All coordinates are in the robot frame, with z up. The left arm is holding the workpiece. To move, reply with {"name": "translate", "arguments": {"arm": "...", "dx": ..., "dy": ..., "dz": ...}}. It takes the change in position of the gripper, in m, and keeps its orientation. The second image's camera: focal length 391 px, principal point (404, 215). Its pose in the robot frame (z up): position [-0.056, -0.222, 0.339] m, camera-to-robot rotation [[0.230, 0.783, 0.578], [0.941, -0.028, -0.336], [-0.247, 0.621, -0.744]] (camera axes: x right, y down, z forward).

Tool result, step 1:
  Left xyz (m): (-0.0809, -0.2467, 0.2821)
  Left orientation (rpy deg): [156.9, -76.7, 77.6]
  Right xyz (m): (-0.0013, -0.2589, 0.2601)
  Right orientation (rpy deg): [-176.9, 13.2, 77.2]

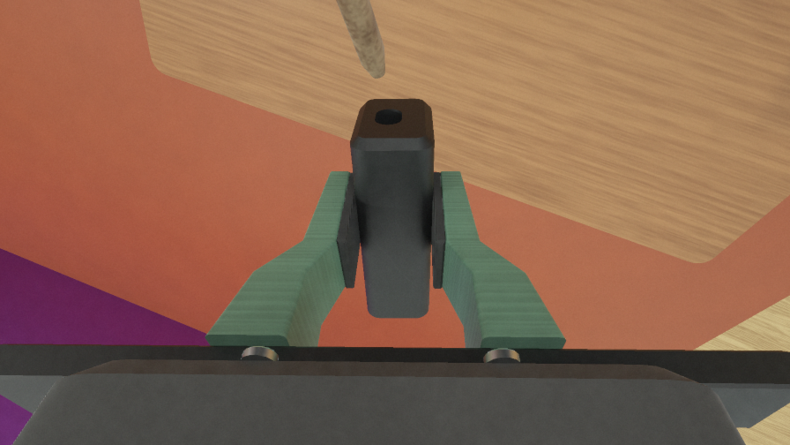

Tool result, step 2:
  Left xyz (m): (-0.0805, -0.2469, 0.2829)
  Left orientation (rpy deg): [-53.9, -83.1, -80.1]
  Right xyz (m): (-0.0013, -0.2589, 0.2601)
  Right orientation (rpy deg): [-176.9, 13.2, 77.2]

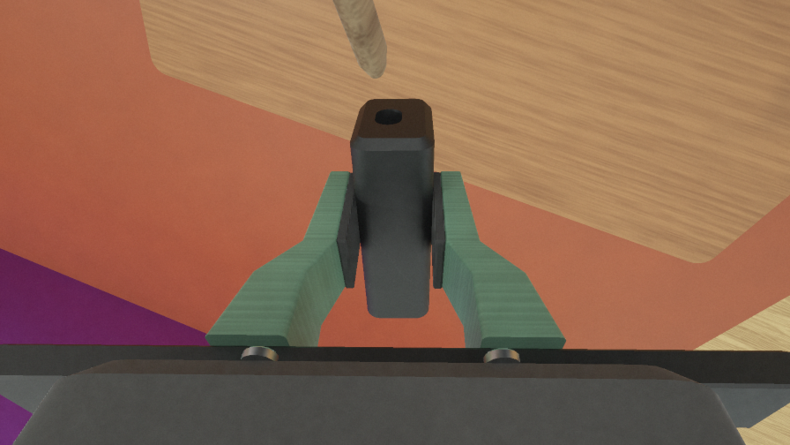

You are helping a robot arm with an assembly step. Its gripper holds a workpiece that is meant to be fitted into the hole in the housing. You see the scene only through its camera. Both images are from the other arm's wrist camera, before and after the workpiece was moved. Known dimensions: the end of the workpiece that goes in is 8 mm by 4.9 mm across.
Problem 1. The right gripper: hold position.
{"name": "translate", "arguments": {"arm": "right", "dx": 0.0000, "dy": 0.0000, "dz": 0.0000}}
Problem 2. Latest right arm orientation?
[-176.9, 13.2, 77.2]
